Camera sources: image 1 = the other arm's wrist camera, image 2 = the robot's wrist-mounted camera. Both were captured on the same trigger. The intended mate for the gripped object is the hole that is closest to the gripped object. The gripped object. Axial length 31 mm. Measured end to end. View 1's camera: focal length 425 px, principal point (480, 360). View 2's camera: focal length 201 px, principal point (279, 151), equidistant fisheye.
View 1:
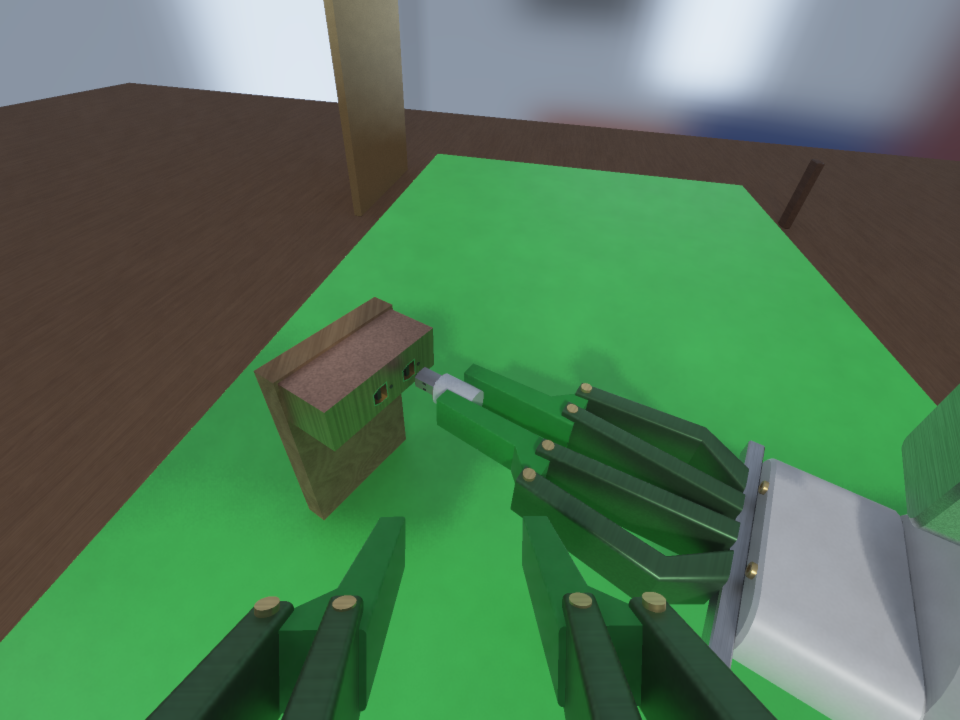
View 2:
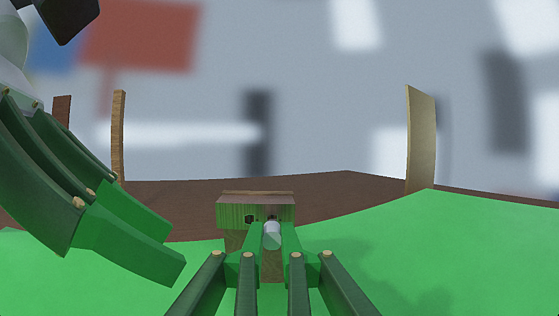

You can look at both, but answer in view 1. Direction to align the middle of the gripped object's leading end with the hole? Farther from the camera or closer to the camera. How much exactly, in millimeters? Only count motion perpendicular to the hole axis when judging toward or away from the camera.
0.0 mm
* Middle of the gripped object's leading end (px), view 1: (419, 377)
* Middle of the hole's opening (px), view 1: (408, 371)
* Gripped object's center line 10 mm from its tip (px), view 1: (436, 386)
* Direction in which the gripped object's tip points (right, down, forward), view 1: [-0.84, -0.39, 0.38]
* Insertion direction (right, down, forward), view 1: [-0.84, -0.39, 0.38]
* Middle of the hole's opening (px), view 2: (272, 220)
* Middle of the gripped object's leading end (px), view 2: (271, 223)
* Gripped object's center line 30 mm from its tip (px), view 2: (271, 240)
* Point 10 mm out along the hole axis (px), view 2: (272, 224)
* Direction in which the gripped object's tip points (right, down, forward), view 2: [-0.03, -0.04, 1.00]
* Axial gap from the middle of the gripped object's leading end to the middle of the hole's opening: 6.6 mm
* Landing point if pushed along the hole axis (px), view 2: (271, 220)
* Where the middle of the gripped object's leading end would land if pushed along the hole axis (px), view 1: (408, 371)
